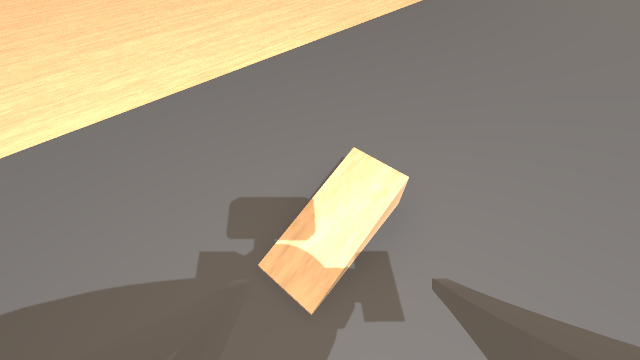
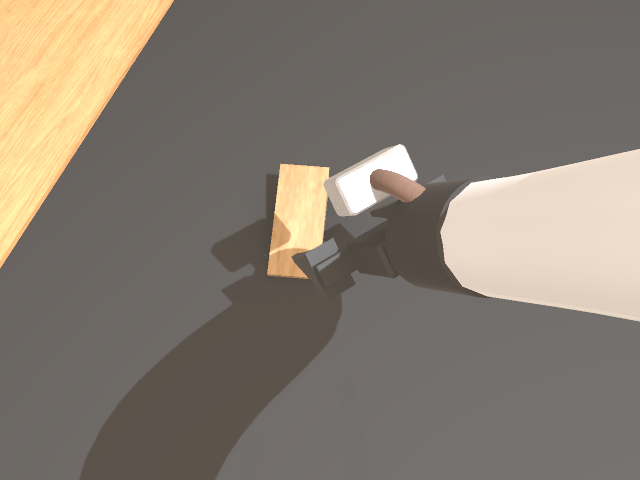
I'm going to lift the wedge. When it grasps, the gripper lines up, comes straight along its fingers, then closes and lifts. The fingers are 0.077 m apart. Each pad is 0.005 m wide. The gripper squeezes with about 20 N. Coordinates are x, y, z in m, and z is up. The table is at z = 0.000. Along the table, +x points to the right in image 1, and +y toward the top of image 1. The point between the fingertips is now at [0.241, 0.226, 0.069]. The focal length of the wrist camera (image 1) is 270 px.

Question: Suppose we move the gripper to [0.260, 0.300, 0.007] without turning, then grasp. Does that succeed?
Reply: No

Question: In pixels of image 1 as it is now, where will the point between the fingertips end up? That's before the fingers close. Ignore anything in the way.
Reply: [356, 212]
